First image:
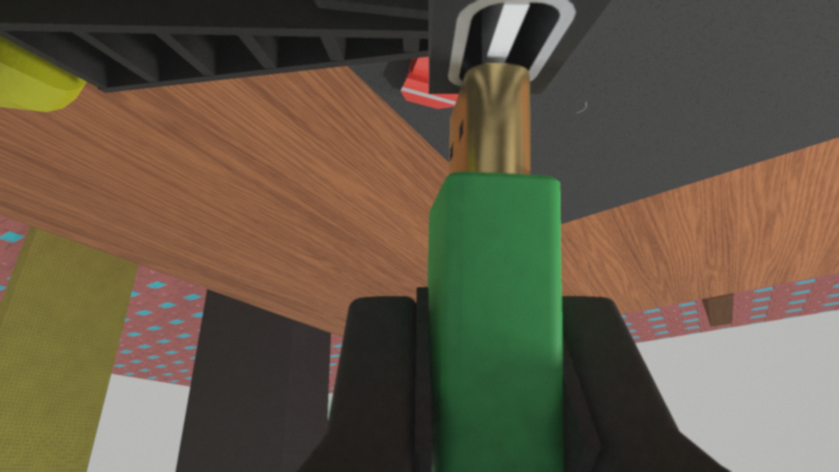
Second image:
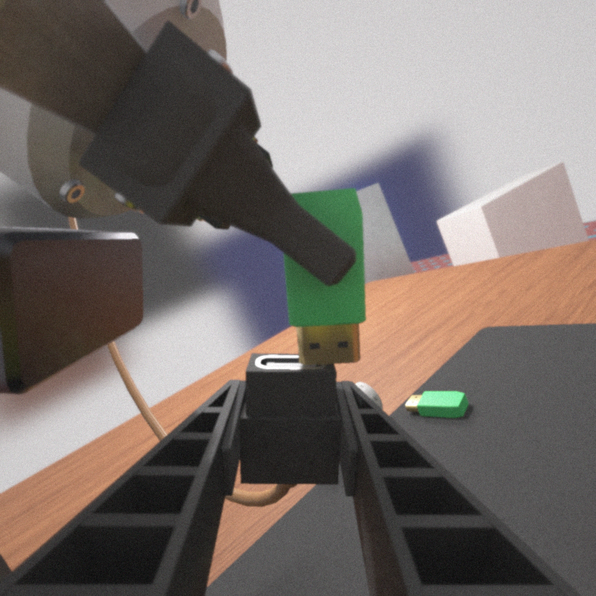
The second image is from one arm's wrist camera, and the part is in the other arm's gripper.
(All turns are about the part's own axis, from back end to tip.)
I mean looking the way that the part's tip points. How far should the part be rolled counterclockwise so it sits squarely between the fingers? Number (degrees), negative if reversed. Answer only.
+4
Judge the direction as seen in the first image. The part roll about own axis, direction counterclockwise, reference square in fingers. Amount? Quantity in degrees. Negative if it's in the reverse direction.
-4
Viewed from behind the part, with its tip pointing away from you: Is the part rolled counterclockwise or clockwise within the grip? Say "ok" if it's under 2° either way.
Clockwise
